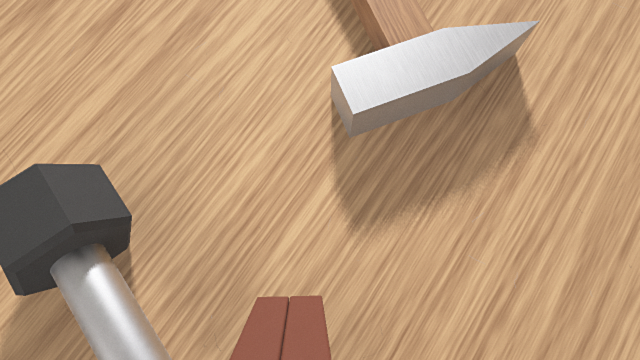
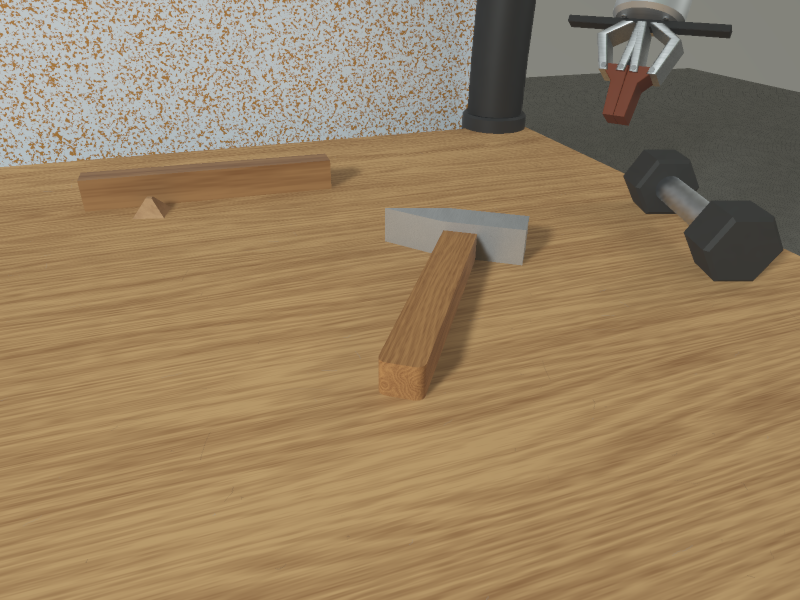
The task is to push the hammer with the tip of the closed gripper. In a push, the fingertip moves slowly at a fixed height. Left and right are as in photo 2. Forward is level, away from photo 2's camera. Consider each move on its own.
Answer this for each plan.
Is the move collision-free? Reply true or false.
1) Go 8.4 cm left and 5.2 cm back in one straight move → true
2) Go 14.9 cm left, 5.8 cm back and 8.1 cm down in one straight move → false
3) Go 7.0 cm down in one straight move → true
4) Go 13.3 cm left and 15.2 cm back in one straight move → true
